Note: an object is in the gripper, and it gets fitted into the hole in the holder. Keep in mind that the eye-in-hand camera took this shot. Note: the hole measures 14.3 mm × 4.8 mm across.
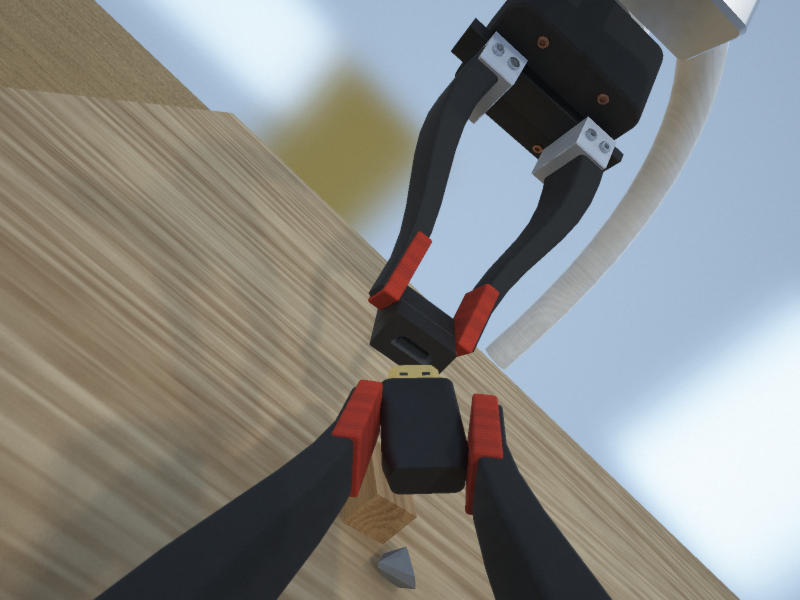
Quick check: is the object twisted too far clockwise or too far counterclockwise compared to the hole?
counterclockwise
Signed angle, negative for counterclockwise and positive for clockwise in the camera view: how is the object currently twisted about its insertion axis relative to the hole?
-36°
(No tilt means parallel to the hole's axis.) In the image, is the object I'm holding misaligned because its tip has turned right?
No
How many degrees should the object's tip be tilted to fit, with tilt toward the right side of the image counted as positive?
7°
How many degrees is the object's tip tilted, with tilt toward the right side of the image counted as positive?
-7°
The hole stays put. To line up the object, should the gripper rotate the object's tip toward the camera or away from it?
Rotate the tip 2° away from the camera.
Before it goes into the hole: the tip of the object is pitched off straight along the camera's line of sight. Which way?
Toward the lens
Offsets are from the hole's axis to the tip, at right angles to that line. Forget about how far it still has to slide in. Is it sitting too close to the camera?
Yes
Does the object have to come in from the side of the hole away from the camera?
No
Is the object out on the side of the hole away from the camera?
No
